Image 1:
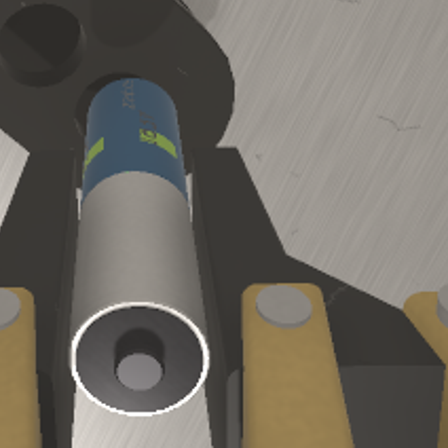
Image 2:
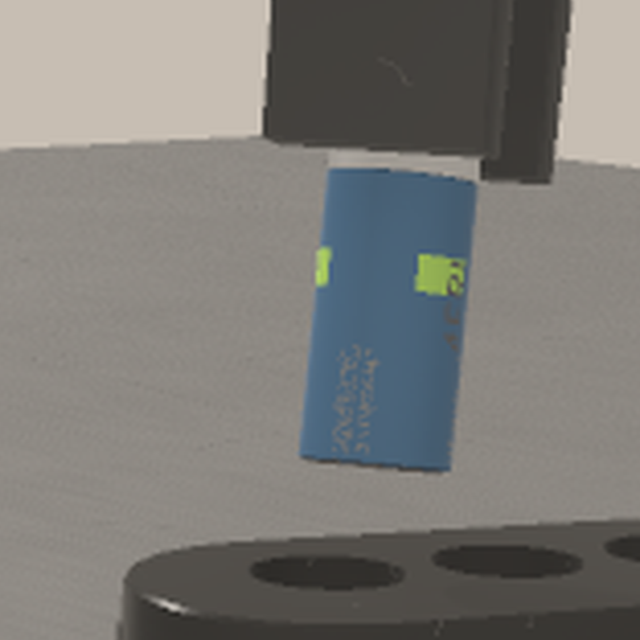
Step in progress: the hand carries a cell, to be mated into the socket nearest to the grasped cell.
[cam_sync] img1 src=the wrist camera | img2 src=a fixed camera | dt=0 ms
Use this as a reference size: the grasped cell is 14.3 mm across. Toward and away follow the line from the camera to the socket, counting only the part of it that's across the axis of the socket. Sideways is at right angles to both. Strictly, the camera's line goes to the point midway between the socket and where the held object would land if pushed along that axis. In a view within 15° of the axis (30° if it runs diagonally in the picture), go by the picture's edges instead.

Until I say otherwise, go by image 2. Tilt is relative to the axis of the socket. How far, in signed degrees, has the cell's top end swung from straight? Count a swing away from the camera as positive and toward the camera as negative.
+11.3°

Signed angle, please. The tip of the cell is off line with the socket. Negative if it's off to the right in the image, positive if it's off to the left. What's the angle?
3.5°

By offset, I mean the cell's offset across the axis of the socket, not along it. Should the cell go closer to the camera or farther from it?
Farther

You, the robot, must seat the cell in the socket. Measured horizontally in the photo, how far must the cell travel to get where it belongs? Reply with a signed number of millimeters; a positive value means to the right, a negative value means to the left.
-3.9 mm

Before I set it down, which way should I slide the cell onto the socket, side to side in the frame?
Left
